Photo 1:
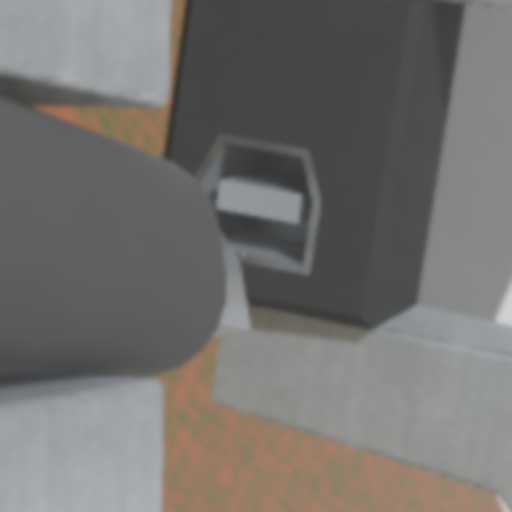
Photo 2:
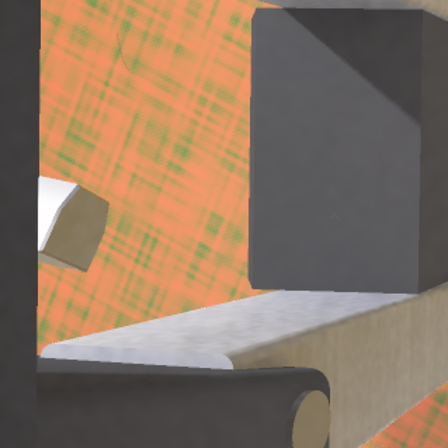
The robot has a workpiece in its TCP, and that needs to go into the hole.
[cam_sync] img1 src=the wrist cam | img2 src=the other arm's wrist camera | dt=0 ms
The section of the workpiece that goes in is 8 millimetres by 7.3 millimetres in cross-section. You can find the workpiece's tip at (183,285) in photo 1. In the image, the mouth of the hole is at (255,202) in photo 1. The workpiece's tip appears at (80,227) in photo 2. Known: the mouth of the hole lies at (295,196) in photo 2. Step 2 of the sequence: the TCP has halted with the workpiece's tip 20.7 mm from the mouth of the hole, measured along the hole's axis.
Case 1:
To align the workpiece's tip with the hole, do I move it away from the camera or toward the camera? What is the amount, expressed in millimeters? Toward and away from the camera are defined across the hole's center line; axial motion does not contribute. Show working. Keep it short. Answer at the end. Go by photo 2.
Photo 2: tip at (80,227), hole at (295,196)
Photo 1: tip at (183,285), hole at (255,202)
Let g be the gap along the axis, d the offset away from photo 2's camera, and s the offset downward in photo 2
s ≈ 3.7 mm
In photo 2 it looks 19.7 mm out along the axis: 0.91 g - 0.42 d + 0.01 s = 19.7
In photo 1 it looks 5.7 mm out along the axis: 0.31 g + 0.9 d + 0.3 s = 5.7
Solving: g = 20.7 mm, d = -2.0 mm
Final answer: 2.0 mm away
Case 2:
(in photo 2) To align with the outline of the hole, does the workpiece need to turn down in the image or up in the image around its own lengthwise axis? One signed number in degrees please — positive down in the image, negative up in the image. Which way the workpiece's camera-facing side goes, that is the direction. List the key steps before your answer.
Across its tip, its midline runs from (65,262) to (96,193)
Matched to the hole, that would run from (74,263) to (87,191)
So it's rolled about 21° up in the image
Final answer: +21
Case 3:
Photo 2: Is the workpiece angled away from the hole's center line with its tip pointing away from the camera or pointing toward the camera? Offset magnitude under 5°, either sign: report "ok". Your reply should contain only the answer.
ok
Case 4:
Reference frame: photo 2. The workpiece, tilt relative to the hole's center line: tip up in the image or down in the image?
Down
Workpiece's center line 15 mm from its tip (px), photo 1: (95,267)
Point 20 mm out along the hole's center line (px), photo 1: (160,223)
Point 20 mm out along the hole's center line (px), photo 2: (103,191)
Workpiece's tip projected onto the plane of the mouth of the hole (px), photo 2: (284,233)
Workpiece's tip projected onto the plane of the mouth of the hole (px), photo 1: (278,254)
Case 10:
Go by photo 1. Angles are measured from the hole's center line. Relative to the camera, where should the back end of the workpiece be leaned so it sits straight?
Away from the camera
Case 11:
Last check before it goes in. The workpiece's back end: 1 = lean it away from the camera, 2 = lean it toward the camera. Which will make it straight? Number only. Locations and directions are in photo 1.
1
